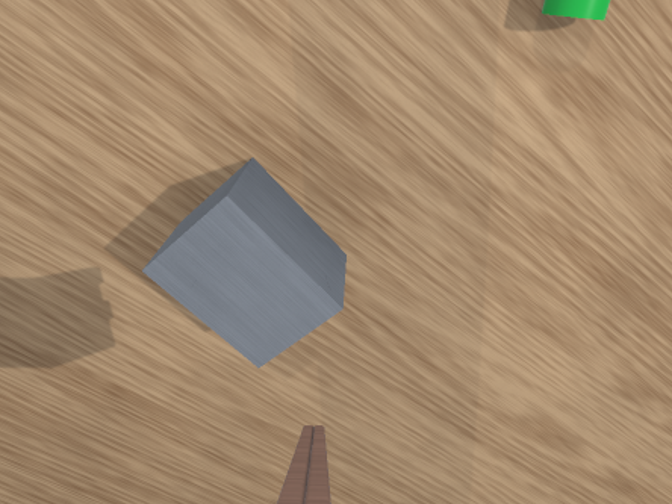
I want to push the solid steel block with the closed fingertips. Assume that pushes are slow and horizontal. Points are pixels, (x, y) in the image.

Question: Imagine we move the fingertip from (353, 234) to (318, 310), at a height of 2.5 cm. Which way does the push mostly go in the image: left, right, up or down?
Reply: down

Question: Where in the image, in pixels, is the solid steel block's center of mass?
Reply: (255, 261)

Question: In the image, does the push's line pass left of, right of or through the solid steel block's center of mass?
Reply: Right of it

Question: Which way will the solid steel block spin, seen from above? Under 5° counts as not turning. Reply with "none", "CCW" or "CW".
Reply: CW
